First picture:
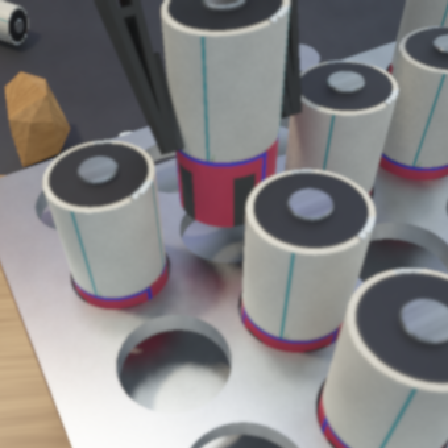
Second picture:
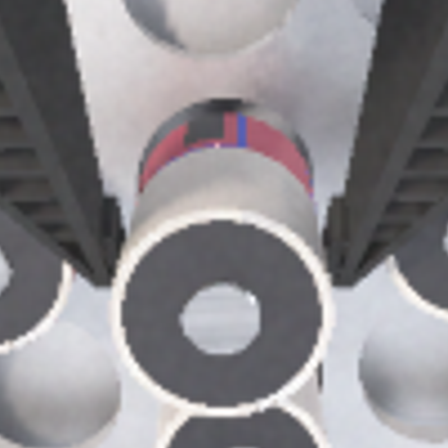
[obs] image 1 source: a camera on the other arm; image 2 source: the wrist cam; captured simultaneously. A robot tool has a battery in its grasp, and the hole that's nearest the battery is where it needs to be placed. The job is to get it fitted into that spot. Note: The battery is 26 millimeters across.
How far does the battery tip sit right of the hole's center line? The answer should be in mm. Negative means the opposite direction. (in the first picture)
-0.4
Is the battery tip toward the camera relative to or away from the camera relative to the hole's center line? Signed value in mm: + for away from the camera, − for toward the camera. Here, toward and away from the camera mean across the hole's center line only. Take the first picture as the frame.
1.0
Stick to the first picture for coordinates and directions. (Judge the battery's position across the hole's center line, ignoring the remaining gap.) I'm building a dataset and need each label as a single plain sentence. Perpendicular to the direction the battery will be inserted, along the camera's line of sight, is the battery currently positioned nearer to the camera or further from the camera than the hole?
It is positioned further from the camera.
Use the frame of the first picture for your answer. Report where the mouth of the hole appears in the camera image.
(227, 227)
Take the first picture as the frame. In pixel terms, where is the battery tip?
(226, 195)
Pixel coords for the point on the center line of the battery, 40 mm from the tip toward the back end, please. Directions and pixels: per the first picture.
(225, 51)
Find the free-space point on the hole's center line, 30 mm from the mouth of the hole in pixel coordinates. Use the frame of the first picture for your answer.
(228, 137)
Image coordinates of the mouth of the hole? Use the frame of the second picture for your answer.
(225, 184)
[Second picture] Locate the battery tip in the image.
(226, 196)
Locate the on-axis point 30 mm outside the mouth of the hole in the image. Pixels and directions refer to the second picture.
(226, 242)
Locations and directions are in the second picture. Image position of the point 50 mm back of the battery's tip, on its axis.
(221, 316)
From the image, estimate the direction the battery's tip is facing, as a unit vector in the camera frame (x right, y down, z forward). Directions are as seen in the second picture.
[0.01, -0.45, 0.89]
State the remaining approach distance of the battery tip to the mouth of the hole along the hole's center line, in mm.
10.9 mm
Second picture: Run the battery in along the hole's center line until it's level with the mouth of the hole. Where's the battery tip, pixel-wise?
(225, 178)
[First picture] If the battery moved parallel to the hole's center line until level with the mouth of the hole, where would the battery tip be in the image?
(226, 224)
